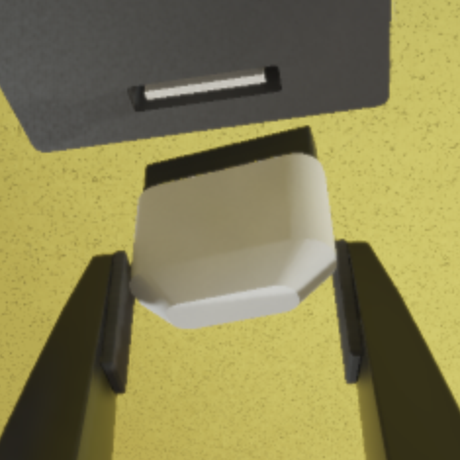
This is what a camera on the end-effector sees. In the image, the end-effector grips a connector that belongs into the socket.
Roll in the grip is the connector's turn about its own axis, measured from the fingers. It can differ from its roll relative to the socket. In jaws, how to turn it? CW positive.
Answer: +14°

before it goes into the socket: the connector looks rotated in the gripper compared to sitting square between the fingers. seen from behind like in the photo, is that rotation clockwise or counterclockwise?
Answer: counterclockwise

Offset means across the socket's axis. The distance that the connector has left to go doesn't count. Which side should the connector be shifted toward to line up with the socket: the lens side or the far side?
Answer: the far side

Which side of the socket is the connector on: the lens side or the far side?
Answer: the lens side

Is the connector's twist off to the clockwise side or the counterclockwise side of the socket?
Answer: counterclockwise

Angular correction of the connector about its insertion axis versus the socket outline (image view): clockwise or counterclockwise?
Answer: clockwise

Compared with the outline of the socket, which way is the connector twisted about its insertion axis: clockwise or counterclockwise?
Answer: It's twisted counterclockwise.

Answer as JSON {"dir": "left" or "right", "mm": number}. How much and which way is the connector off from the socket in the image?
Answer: {"dir": "right", "mm": 5}

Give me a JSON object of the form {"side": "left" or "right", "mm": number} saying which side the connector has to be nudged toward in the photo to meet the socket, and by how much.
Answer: {"side": "left", "mm": 5}

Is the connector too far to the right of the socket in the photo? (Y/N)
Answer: Y
